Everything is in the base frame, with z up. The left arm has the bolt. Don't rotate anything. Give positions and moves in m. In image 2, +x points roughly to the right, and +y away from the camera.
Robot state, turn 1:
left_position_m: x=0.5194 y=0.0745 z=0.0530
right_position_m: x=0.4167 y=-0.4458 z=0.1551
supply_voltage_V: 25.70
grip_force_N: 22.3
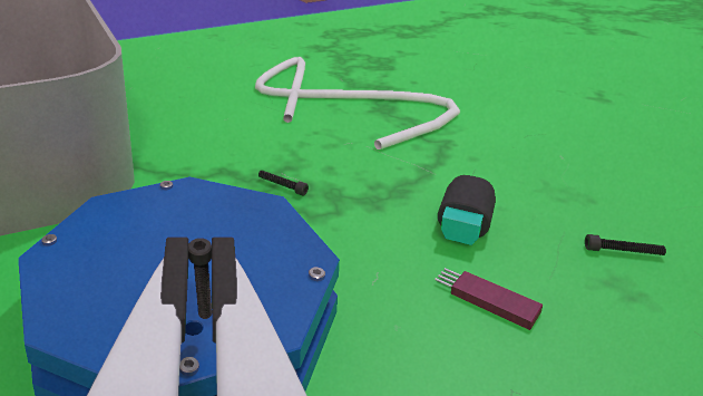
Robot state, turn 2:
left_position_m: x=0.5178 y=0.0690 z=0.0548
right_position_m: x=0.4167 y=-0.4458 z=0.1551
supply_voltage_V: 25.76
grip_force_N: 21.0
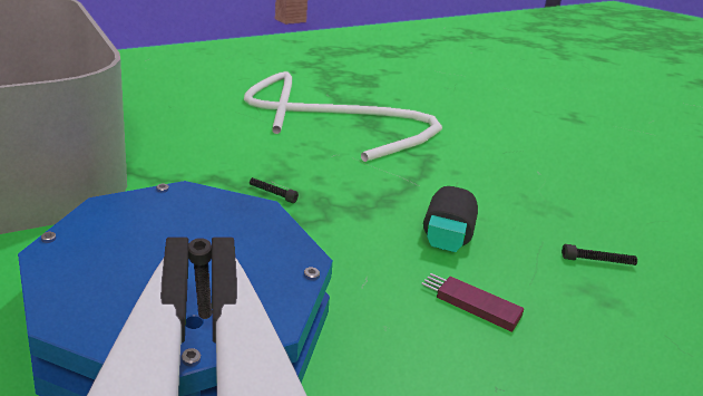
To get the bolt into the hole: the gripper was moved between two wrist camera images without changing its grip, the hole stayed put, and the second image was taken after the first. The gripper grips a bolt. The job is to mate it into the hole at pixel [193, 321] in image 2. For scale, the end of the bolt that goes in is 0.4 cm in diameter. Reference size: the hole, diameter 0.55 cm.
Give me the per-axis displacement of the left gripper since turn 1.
x=-0.0016 y=-0.0055 z=0.0018

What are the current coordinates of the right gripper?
x=0.4167 y=-0.4458 z=0.1551

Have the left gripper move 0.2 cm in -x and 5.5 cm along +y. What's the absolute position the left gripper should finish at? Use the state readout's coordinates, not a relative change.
x=0.5158 y=0.1240 z=0.0548

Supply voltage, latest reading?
25.76 V
